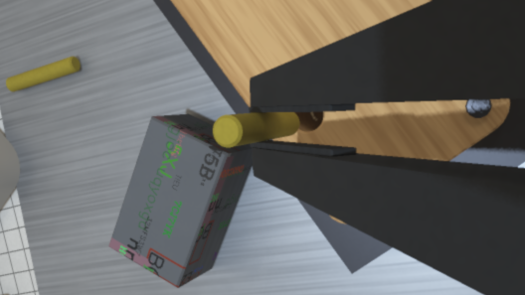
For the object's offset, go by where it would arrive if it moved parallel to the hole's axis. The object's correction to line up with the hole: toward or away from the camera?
Toward
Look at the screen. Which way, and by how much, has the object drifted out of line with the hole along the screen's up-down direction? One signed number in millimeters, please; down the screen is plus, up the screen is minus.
+1.2 mm
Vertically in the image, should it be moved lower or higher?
Higher
